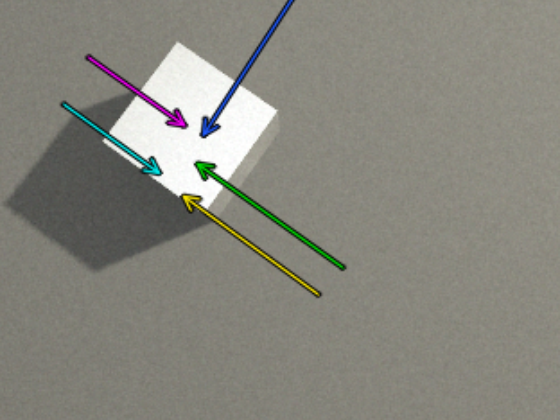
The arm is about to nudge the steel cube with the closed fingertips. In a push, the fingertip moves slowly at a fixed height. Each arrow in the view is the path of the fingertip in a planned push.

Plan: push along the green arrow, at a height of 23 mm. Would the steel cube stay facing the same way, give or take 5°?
No.
